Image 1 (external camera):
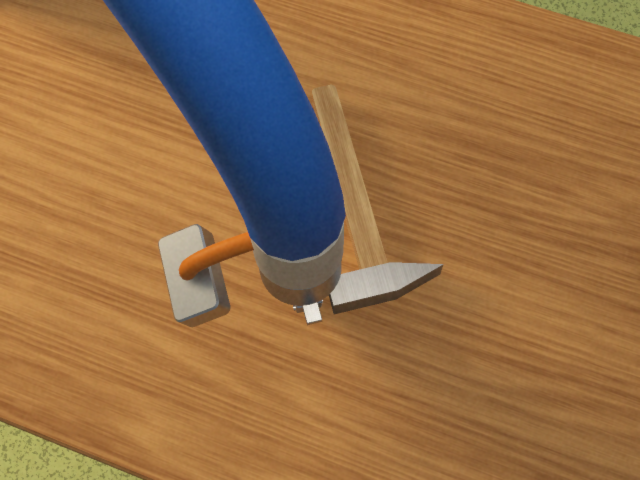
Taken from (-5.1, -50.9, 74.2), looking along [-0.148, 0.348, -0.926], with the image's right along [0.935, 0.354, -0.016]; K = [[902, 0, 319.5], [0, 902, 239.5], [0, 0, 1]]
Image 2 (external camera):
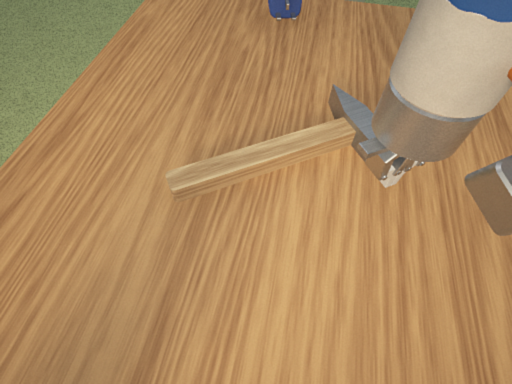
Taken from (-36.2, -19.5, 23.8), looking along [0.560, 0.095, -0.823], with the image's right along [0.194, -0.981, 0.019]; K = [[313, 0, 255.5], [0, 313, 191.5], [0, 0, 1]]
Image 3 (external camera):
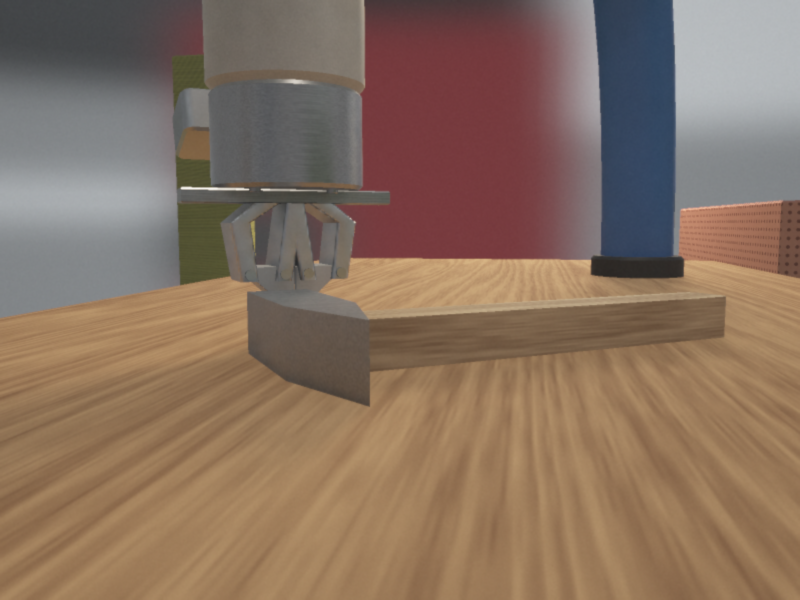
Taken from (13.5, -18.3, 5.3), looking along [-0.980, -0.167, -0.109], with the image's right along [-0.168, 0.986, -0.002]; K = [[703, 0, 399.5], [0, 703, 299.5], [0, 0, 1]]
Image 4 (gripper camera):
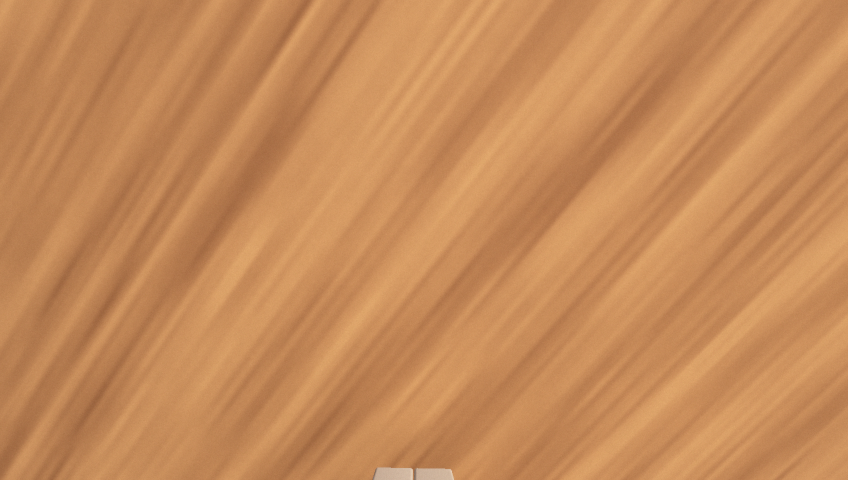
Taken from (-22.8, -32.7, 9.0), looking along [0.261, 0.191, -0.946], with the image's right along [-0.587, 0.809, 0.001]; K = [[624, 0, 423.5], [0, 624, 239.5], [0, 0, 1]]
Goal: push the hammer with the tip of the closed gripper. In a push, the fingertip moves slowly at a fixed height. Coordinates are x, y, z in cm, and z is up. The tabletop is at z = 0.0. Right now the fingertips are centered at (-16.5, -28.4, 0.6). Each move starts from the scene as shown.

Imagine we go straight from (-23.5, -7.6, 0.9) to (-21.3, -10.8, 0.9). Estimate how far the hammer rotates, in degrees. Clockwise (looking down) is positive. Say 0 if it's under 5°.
0

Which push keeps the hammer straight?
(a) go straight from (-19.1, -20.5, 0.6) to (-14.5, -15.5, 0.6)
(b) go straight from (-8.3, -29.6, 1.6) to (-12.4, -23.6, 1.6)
(b)

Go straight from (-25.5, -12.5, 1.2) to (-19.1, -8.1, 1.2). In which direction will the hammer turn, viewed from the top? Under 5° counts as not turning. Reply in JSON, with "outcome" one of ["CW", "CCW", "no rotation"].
{"outcome": "CW"}
